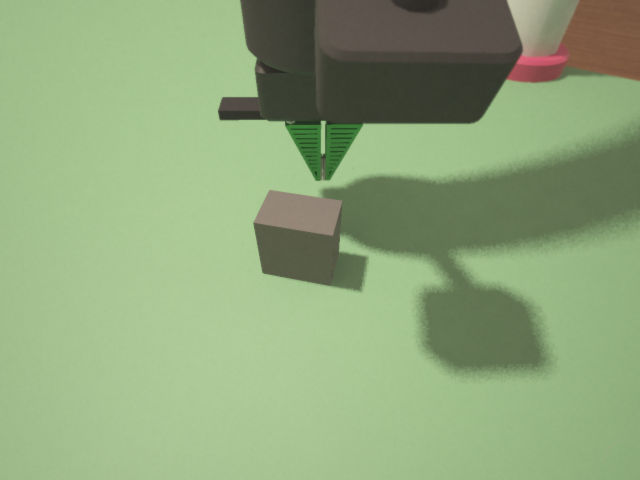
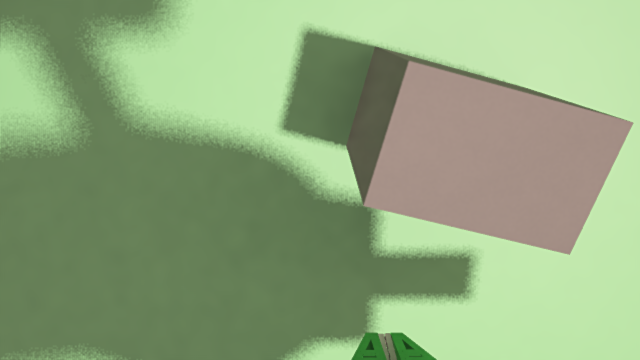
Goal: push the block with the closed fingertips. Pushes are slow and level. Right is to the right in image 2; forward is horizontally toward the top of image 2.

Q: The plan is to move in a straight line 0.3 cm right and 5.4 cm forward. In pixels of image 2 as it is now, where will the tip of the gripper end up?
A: [407, 119]

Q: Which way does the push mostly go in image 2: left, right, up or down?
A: up

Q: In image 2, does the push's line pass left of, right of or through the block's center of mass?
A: Left of it

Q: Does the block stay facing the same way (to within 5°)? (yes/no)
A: no
